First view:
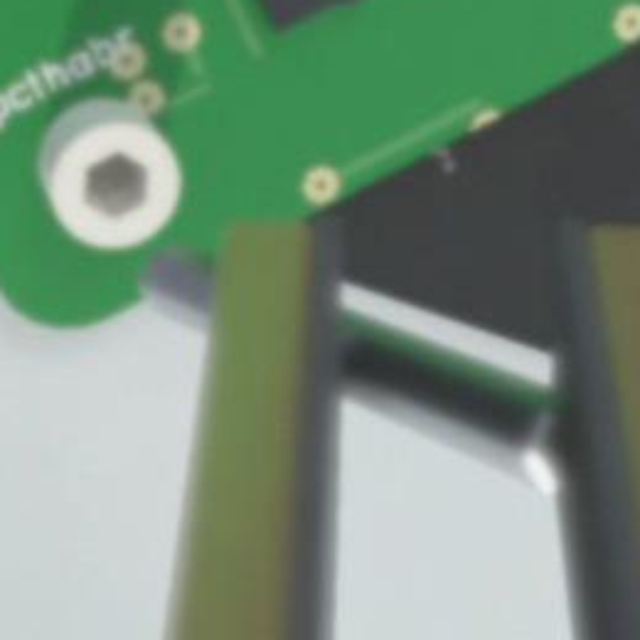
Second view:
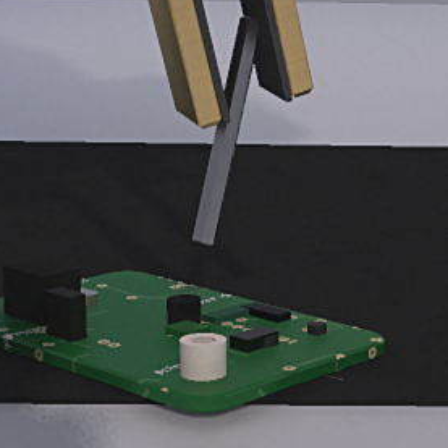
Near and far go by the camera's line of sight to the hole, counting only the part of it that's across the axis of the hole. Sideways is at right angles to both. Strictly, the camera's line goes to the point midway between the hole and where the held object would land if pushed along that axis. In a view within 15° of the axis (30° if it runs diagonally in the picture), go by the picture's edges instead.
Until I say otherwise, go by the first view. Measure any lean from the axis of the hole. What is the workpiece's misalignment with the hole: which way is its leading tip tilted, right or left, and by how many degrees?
Left, 17 degrees
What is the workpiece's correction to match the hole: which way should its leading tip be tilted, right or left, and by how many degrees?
Right, 17 degrees
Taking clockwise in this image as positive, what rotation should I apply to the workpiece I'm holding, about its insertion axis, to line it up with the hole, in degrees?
-24°
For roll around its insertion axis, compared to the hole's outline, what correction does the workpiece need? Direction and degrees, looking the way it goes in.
Counterclockwise 24°
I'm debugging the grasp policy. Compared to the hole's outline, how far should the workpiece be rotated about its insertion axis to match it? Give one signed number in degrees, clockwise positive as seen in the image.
-24°
